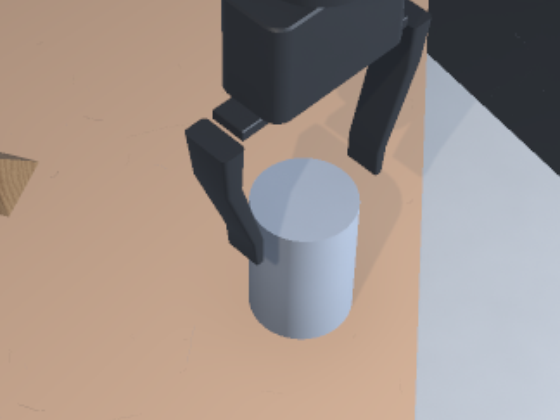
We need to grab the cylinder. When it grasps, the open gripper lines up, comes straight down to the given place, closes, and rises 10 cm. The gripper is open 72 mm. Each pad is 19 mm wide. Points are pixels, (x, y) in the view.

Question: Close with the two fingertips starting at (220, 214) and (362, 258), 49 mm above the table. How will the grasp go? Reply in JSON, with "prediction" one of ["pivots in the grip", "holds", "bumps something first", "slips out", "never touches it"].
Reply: {"prediction": "holds"}
